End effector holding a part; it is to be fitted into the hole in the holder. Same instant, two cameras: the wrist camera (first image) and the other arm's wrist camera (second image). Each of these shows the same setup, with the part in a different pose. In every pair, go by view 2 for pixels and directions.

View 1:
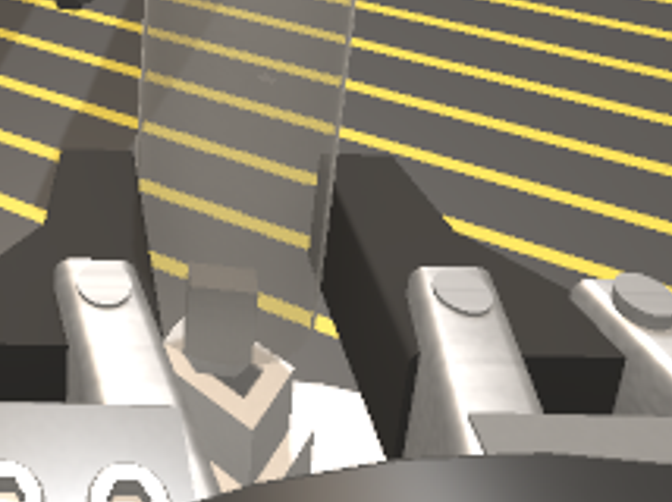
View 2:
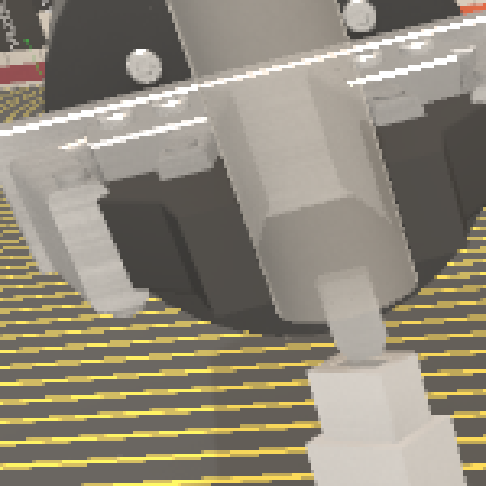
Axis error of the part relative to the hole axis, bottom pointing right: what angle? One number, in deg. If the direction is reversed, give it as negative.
3.8
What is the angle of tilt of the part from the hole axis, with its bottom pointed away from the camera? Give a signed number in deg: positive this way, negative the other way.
6.9
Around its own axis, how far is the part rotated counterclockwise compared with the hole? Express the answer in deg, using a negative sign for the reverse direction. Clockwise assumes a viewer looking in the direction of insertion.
36.0
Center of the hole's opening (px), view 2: x=361, y=361
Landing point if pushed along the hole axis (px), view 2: x=367, y=358

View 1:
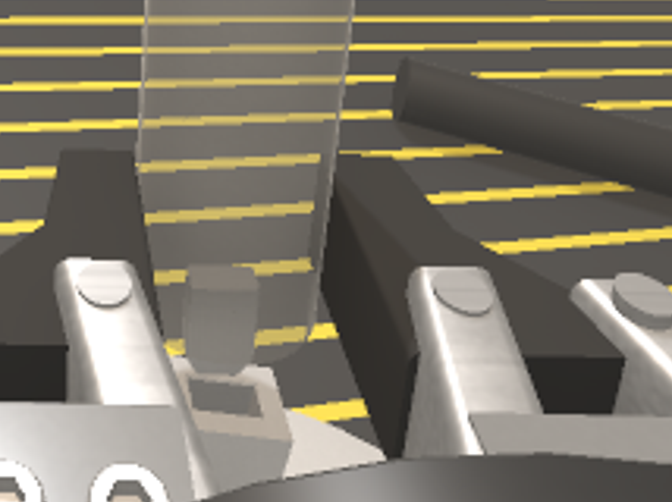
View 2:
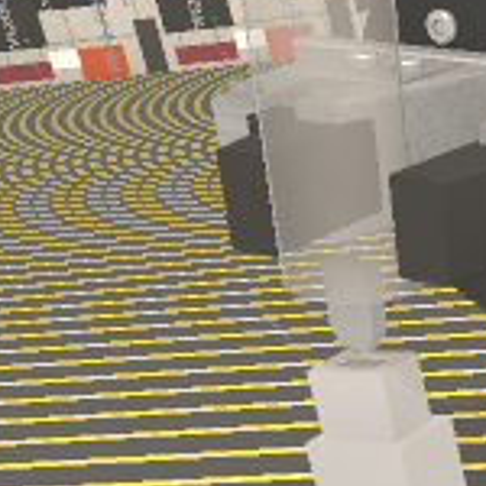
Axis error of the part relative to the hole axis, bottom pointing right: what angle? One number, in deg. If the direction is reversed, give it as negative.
-6.3
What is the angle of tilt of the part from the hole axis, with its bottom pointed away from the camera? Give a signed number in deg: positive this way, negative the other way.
5.1
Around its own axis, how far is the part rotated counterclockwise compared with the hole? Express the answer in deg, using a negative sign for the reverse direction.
-1.0
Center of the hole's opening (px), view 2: x=361, y=361
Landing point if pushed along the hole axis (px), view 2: x=365, y=364

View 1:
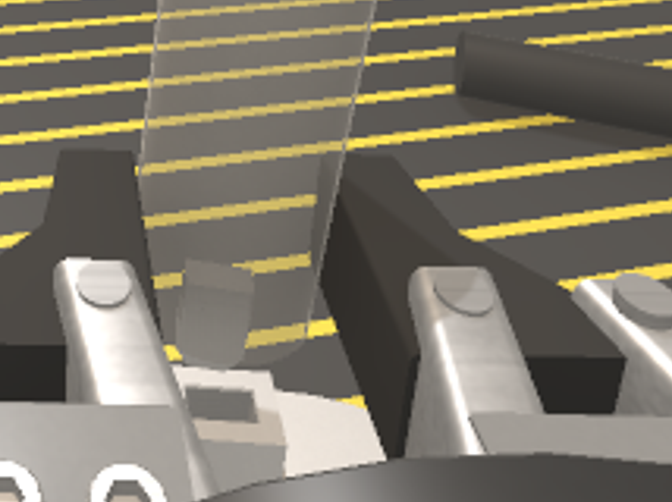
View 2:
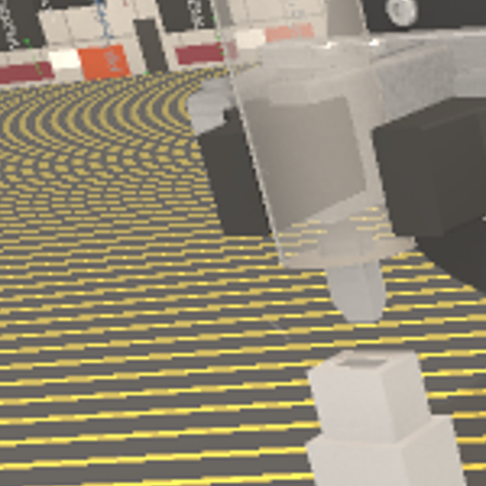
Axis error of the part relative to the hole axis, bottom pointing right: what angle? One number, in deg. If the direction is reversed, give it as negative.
0.3
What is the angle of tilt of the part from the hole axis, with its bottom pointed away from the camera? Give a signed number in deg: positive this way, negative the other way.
-2.4
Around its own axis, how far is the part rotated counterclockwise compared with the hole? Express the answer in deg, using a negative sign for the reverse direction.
-4.3
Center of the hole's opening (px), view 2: x=361, y=361
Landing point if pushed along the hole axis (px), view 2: x=375, y=362

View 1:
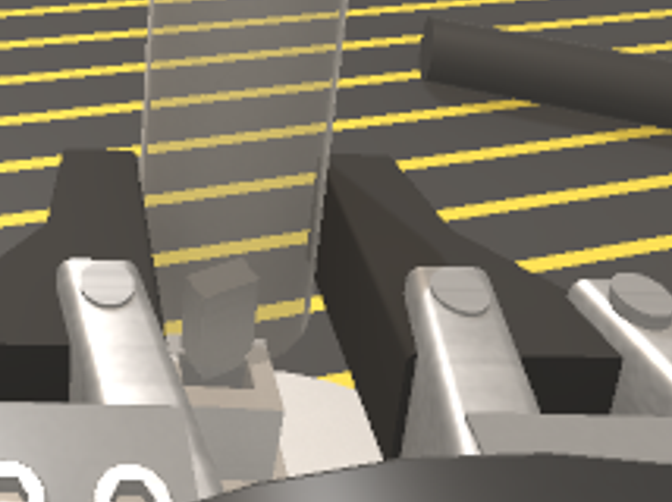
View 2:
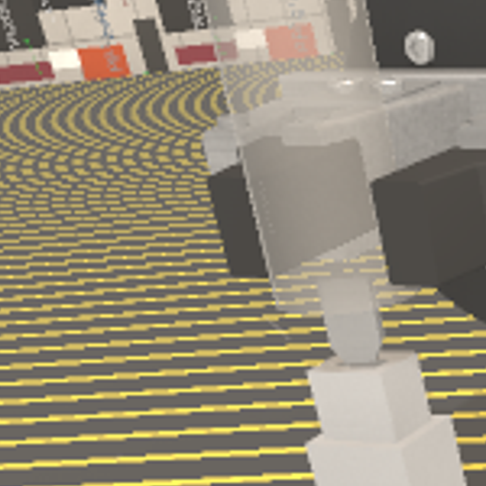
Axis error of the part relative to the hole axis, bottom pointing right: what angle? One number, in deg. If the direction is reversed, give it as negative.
-1.6
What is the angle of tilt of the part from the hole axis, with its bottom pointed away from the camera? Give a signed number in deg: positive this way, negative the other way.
2.0
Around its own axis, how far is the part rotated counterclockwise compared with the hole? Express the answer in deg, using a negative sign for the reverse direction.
23.7
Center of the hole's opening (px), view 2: x=361, y=361
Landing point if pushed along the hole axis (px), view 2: x=362, y=362

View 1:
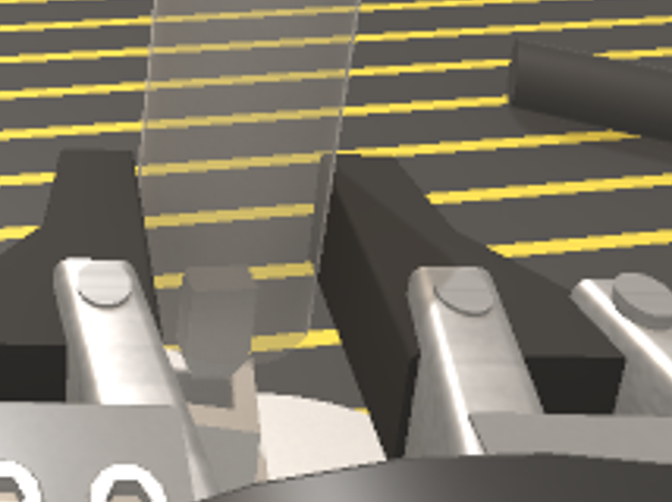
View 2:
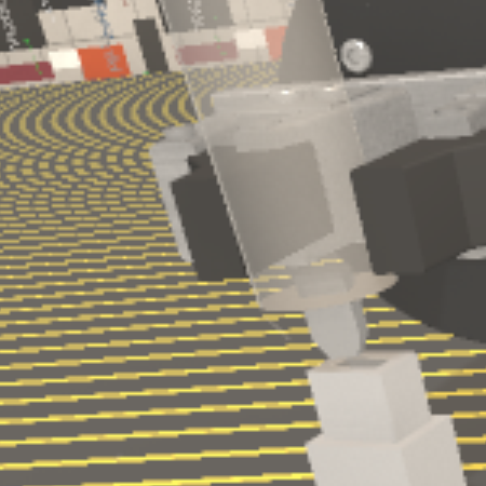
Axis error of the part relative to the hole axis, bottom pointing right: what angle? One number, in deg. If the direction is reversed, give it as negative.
2.4
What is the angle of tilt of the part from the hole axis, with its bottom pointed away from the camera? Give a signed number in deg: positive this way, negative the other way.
0.0
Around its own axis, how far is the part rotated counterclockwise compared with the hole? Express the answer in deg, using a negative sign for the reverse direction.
13.9
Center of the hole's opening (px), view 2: x=361, y=361
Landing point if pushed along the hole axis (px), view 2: x=349, y=364
